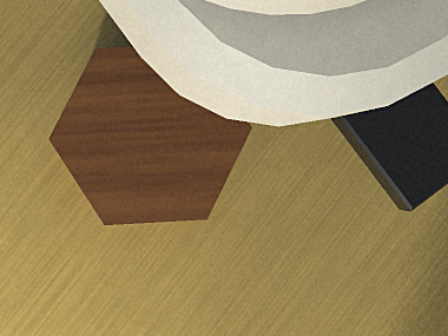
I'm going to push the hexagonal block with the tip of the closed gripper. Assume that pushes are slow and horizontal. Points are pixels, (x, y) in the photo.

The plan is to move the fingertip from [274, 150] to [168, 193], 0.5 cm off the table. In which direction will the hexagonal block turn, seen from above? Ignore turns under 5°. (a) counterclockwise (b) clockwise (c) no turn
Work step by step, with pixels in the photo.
In the photo, it goes mostly left.
The center of mass is at [147, 136].
The push's line passes below the center of mass.
Pushing left, below the center of mass, turns it clockwise.
Answer: b
